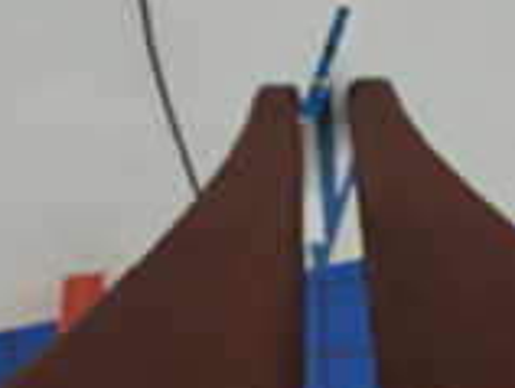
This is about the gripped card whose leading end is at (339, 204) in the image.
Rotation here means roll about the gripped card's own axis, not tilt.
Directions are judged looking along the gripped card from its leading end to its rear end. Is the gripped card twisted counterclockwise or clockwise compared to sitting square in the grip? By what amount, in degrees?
counterclockwise, 17 degrees
